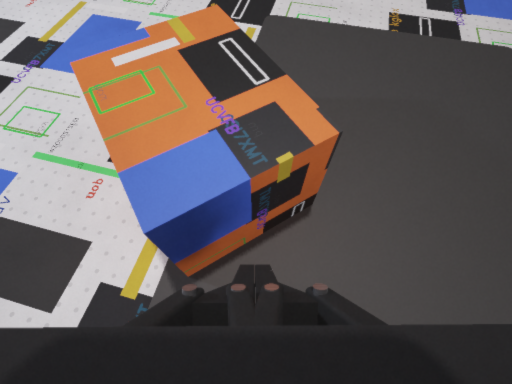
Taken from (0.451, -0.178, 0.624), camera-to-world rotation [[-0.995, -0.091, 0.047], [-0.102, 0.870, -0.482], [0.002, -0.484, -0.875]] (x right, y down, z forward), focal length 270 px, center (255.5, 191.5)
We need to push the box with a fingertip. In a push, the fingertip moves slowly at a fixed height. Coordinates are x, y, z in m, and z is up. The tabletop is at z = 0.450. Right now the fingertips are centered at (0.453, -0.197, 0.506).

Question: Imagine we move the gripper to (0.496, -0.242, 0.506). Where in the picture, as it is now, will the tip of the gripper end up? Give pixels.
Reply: (178, 187)

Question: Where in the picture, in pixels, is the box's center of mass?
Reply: (202, 136)

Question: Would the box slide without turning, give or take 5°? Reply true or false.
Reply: false

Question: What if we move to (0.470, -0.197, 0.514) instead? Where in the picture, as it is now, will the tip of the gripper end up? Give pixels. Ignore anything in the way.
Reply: (211, 282)

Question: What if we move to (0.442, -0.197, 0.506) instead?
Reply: (280, 293)

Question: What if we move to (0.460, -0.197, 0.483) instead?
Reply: (240, 296)

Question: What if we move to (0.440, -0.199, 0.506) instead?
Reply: (286, 288)

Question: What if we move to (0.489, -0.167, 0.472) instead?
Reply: (173, 359)

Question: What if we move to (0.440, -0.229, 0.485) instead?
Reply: (284, 236)
